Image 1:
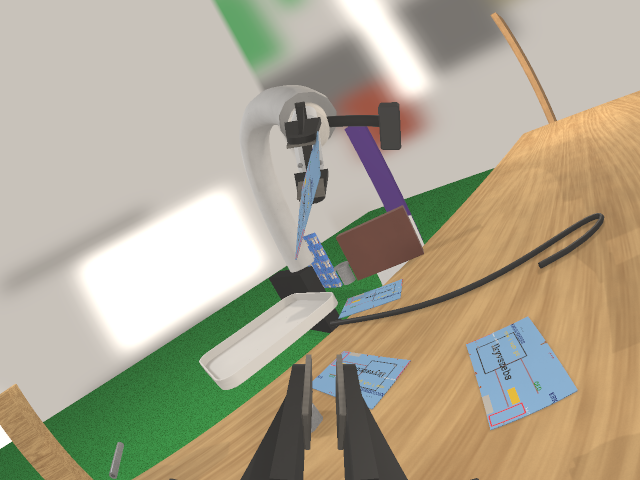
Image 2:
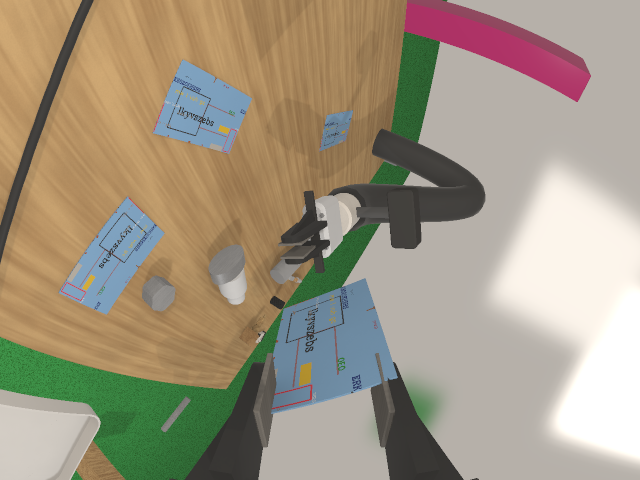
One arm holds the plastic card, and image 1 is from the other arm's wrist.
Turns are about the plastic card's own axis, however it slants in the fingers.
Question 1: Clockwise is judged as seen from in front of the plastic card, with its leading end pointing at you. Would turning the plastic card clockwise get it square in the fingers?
No

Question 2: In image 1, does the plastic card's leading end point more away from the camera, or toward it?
Toward

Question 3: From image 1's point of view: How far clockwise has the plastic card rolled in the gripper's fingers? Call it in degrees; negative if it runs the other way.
23

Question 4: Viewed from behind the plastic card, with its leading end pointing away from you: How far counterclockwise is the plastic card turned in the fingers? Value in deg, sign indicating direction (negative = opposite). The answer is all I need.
23

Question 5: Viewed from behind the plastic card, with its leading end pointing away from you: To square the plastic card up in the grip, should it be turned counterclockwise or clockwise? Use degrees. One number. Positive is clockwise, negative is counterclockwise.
23
